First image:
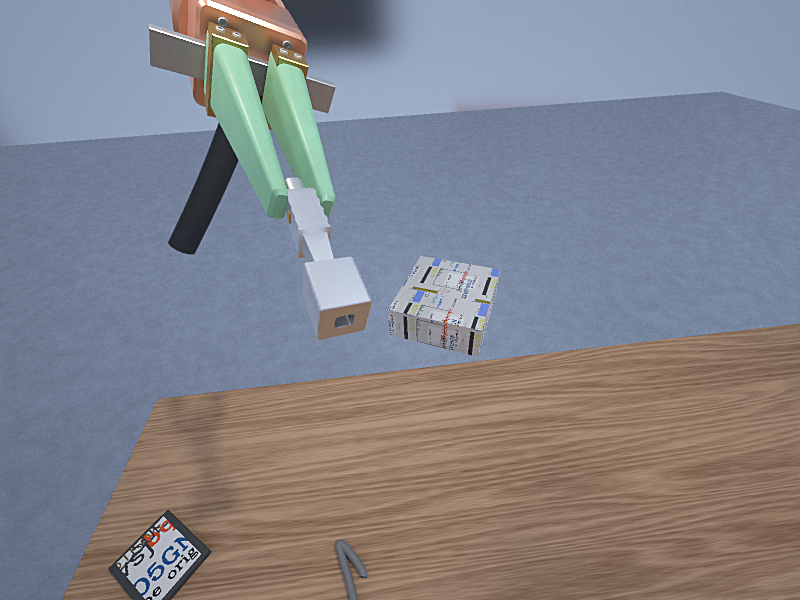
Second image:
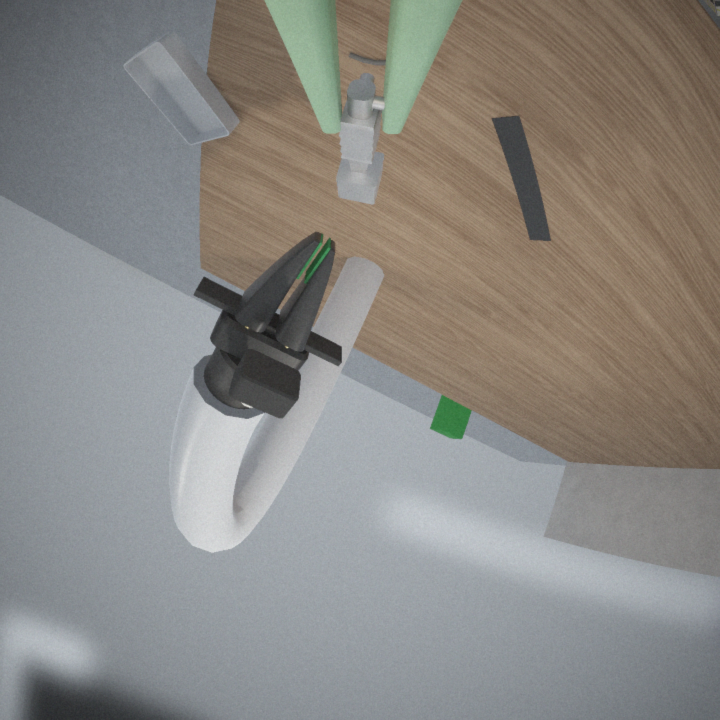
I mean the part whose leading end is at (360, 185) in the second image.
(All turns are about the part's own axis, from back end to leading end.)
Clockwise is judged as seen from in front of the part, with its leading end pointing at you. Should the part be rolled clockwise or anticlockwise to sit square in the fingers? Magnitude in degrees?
13° clockwise
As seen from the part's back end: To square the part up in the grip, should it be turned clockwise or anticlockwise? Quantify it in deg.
13° anticlockwise
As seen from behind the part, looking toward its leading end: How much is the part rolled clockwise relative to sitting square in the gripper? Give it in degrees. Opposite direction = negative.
+13
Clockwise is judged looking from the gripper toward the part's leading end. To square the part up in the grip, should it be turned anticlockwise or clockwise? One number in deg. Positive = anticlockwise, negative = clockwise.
+13
